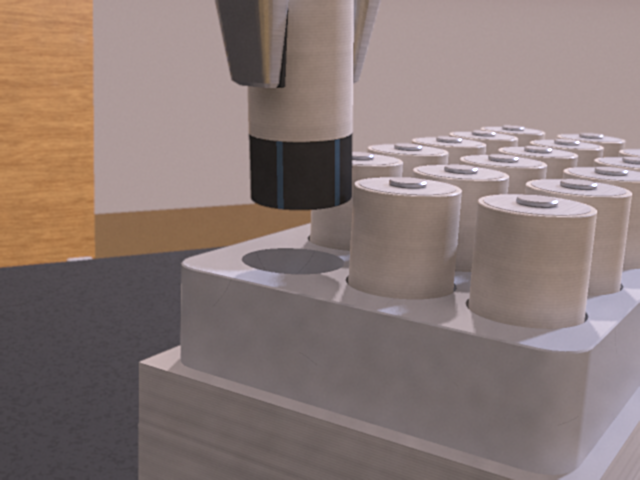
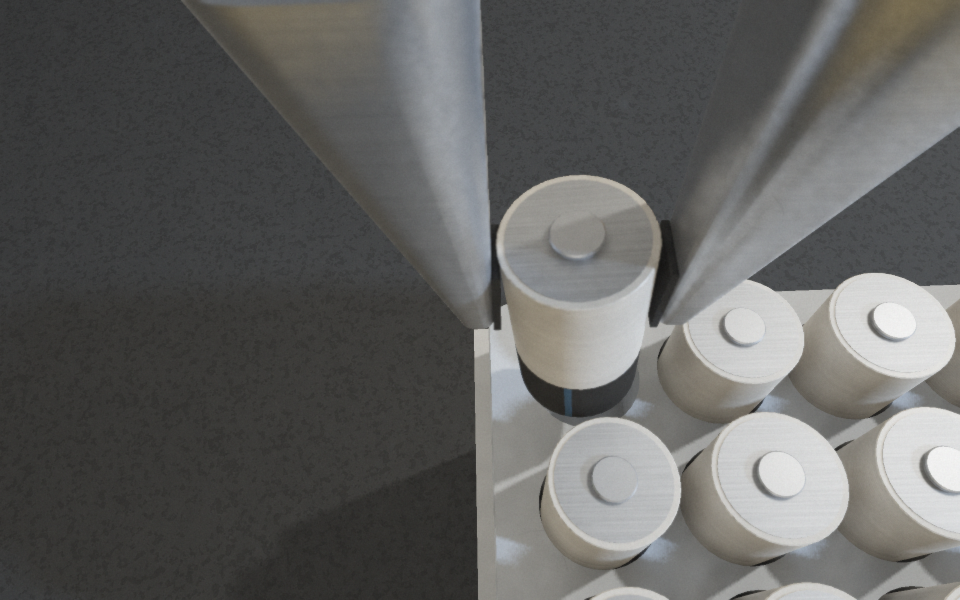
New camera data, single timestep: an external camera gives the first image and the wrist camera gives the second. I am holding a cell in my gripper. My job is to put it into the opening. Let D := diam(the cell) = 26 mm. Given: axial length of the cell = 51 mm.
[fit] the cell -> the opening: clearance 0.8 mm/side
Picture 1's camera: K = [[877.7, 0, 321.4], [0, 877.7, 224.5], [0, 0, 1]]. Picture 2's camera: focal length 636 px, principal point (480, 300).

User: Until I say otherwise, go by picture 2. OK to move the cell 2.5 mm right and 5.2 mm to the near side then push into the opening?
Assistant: No. That move goes the wrong way. Tilt the cell's tail end 5° right, pivoting on its tip. Move the cell 2.5 mm right and 5.2 mm to the far side. Then guide it straight in.
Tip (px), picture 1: (301, 197)
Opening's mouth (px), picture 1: (293, 260)
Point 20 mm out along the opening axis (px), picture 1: (296, 186)
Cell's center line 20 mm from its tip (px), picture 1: (300, 120)
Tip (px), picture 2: (577, 362)
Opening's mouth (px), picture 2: (584, 375)
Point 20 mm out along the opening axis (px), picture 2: (593, 341)
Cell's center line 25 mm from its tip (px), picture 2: (577, 311)
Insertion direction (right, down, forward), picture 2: [0.04, 0.49, 0.87]
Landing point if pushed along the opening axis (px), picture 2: (570, 391)
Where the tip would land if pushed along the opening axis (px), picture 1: (298, 266)
